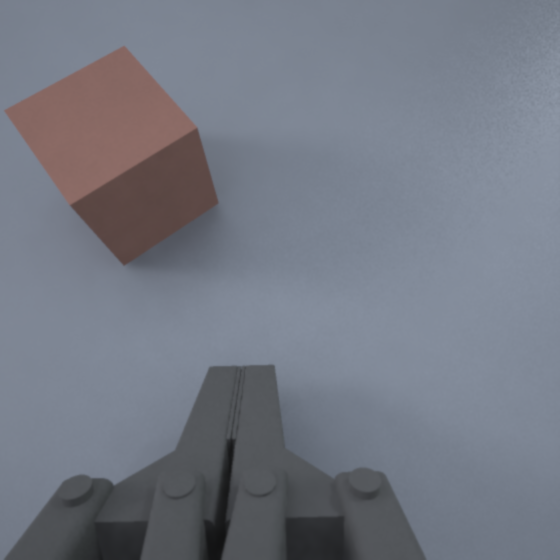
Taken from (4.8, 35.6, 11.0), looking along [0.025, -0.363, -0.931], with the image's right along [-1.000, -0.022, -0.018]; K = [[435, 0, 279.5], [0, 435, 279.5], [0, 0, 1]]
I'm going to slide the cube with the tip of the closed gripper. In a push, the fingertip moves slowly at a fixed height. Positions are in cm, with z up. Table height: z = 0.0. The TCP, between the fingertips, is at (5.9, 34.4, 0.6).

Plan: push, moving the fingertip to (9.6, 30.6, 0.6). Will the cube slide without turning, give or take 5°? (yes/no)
no
